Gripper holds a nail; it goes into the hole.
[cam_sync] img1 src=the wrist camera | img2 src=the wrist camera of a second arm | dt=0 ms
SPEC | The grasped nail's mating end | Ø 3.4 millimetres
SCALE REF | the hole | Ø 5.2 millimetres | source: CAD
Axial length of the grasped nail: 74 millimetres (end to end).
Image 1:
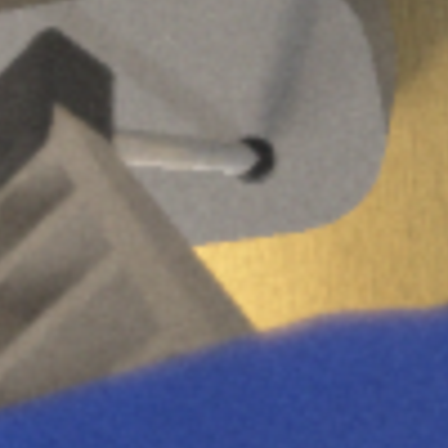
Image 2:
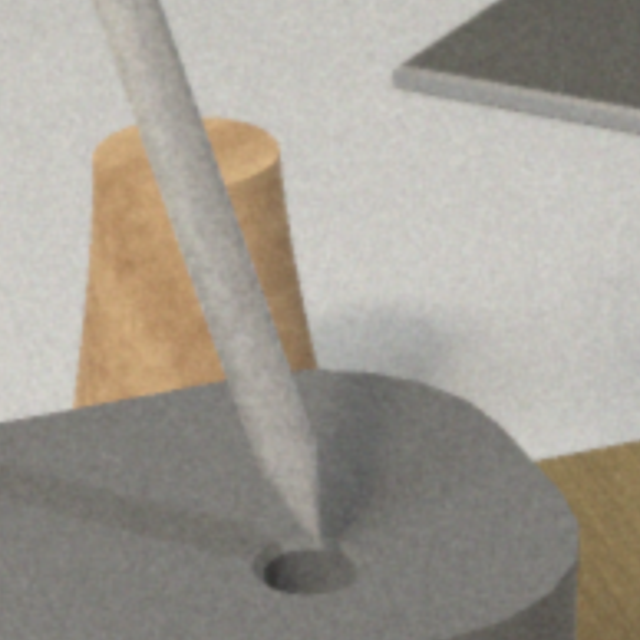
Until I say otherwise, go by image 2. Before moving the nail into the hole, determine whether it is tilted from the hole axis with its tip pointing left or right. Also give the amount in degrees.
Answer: 17 deg right

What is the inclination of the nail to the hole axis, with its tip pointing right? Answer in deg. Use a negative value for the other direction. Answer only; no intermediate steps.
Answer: +17

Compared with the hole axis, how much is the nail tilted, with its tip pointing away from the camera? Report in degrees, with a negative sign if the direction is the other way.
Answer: -19

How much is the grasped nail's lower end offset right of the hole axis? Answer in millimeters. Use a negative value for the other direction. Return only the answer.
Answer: +0.5

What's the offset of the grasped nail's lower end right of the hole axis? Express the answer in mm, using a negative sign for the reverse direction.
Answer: +0.5

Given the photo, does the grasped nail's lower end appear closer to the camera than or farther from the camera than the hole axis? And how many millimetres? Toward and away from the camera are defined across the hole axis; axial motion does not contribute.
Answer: 0.5 mm farther
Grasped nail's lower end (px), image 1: (256, 159)
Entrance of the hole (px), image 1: (253, 159)
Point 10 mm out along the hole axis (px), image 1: (241, 188)
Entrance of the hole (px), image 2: (309, 564)
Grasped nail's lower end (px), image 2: (317, 542)
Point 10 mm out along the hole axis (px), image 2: (304, 402)
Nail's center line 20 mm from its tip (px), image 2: (195, 196)
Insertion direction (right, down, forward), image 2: [0.04, 0.86, 0.50]
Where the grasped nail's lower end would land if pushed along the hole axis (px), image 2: (318, 559)
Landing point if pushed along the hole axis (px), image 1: (257, 156)
